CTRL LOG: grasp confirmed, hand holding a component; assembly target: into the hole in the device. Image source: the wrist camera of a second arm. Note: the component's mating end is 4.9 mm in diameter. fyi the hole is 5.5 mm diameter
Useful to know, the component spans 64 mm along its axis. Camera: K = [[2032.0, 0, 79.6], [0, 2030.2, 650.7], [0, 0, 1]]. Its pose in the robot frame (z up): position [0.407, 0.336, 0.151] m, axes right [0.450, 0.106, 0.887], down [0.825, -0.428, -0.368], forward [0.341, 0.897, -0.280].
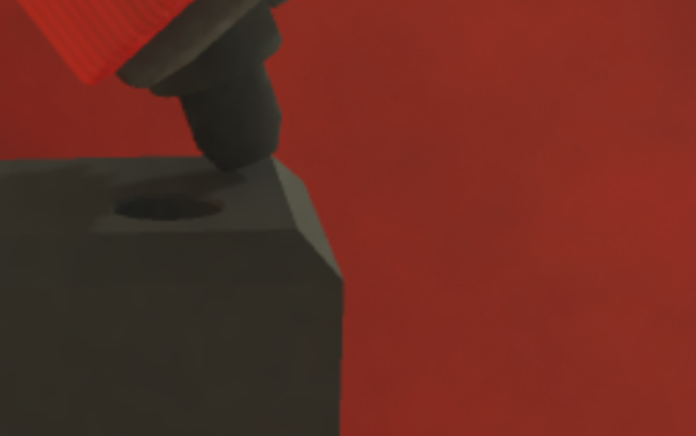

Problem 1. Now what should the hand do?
Tilt the component's tail end 20 degrees right, pivoting on its tip. Move the component 0.0042 m left and 0.0079 m closer to the camera. Then guide it straight in.
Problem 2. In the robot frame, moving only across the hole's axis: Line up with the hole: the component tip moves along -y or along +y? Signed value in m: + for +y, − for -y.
-0.0081
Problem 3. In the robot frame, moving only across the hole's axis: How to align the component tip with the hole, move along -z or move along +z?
-z
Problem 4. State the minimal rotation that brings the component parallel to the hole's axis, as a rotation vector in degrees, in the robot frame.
[0, 20, -1]
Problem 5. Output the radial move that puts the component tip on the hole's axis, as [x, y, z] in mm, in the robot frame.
[-1.7, -8.1, -3.5]
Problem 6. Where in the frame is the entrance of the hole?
(168, 206)
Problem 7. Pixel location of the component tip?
(248, 158)
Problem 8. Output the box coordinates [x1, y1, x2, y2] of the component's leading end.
[220, 146, 277, 171]
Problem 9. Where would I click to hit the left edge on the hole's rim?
(113, 207)
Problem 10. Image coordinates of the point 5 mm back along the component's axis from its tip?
(217, 70)
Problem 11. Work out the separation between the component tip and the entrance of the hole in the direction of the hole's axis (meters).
0.0007
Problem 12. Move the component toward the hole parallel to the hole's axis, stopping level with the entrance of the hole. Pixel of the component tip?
(248, 172)
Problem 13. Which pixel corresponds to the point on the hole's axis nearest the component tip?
(167, 192)
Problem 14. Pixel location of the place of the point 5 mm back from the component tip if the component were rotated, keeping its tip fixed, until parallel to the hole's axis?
(250, 63)
